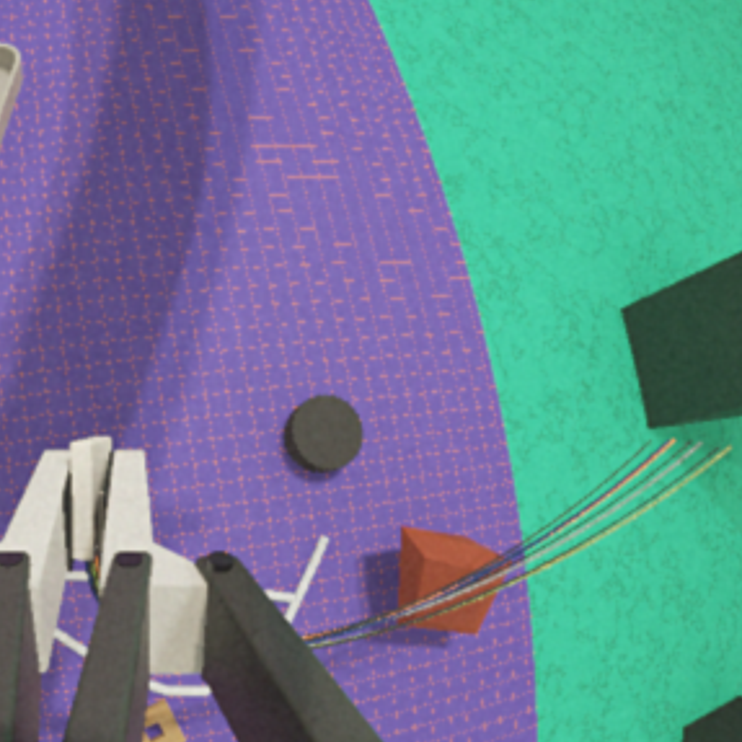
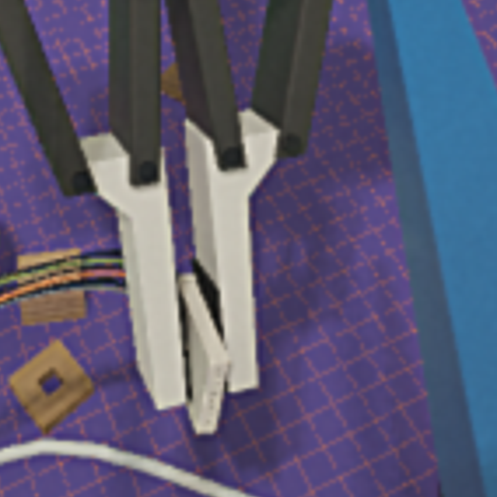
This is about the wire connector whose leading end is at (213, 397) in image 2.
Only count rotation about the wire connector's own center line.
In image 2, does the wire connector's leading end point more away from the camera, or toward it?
toward
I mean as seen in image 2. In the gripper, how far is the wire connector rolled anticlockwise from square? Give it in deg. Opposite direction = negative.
-10
